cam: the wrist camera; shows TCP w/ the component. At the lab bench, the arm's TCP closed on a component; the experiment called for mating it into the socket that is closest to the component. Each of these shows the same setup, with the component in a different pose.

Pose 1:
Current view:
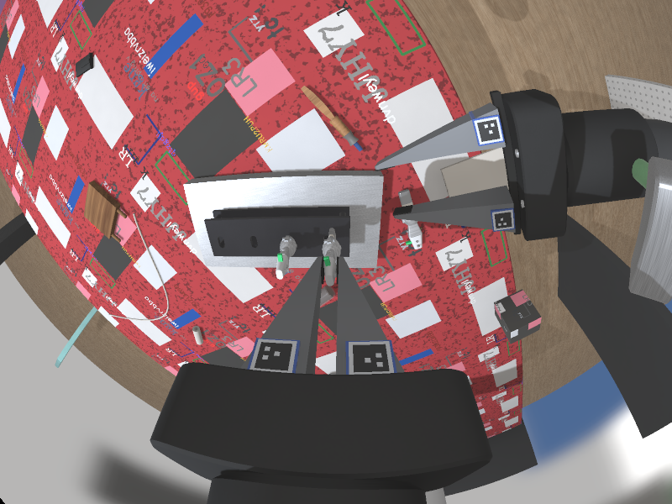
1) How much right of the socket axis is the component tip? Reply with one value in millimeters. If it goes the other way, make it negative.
3.6

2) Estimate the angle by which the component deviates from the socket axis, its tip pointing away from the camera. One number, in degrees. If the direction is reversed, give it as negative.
2

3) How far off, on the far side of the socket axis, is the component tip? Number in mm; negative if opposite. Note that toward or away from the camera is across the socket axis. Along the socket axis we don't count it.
-8.3

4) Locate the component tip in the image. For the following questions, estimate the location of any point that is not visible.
(332, 233)

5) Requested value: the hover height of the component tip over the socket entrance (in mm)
0.6 mm

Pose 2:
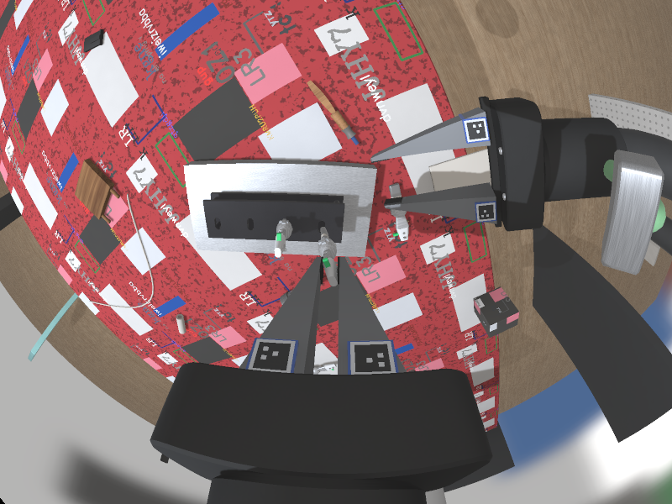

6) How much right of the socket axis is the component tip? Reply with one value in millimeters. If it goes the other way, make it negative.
2.2

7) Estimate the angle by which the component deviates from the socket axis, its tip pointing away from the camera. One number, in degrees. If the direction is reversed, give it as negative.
-1

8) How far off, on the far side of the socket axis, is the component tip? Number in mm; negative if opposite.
-4.1

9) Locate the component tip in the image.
(324, 231)

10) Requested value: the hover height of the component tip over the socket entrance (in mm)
16.4 mm

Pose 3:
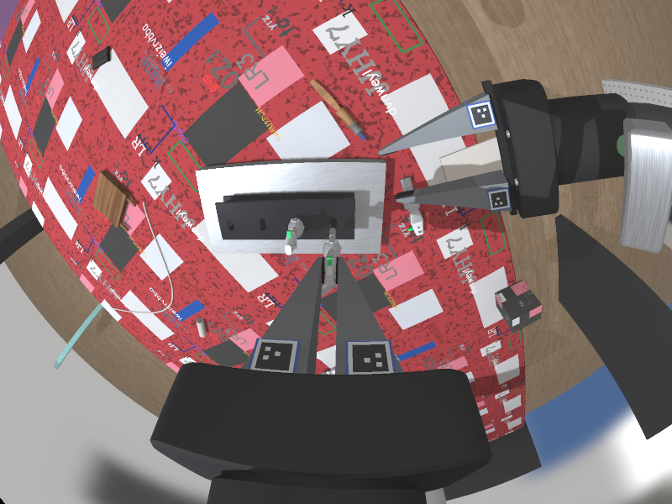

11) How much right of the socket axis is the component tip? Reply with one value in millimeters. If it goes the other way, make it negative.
0.0

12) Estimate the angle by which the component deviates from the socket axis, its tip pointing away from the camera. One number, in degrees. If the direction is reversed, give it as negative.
0

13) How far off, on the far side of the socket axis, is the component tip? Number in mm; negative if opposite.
0.0

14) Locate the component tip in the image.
(332, 233)

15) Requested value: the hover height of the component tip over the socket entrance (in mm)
16.5 mm

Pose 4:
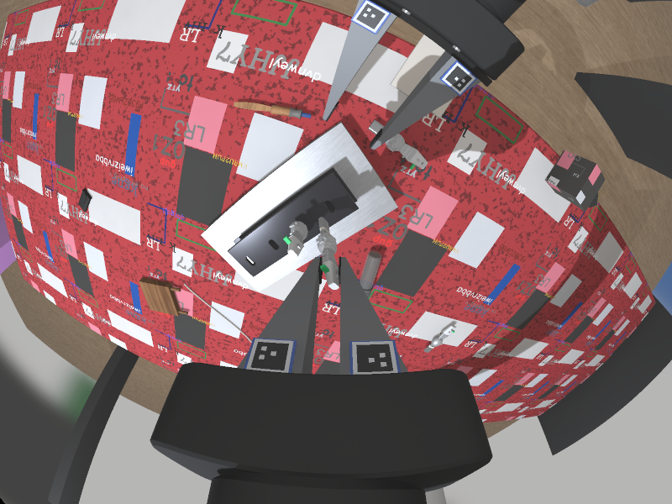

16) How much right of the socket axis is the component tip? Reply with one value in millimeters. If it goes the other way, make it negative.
-3.9

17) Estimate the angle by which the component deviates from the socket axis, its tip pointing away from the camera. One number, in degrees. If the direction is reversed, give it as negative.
-13

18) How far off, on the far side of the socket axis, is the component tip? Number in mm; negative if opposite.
5.5

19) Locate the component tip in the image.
(323, 221)

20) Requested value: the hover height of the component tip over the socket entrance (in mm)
15.6 mm
